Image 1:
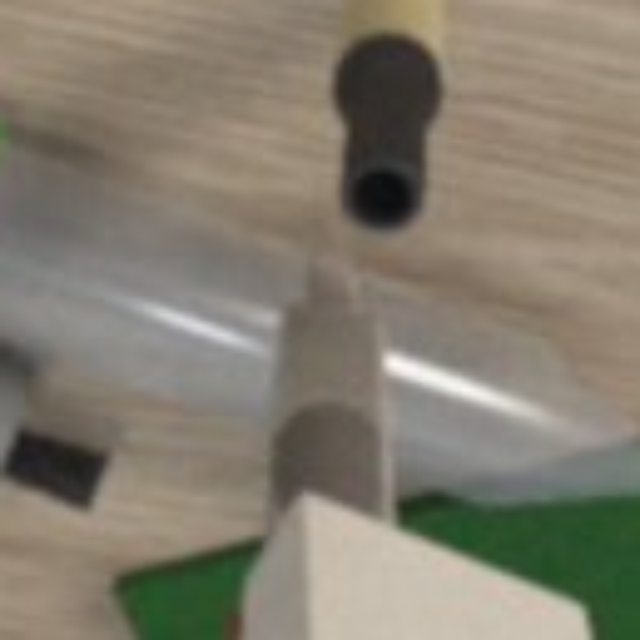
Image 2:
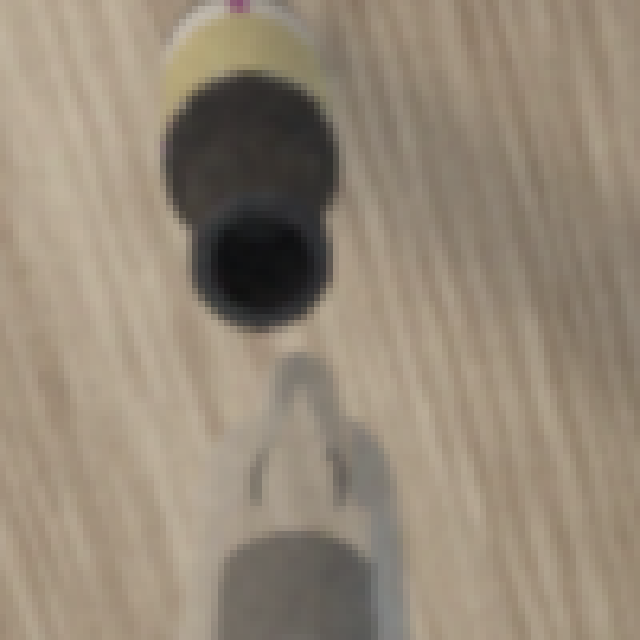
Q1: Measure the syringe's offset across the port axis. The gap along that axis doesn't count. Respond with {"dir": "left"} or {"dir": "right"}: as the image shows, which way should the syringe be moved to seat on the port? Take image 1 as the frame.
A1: {"dir": "right"}

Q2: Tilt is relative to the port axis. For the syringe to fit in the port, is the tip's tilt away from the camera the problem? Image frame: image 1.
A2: Yes

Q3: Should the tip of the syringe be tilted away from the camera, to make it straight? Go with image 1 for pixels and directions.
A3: No

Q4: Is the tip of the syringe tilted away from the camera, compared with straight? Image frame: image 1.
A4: Yes

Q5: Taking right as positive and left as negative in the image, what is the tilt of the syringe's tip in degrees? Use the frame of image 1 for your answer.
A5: -2°
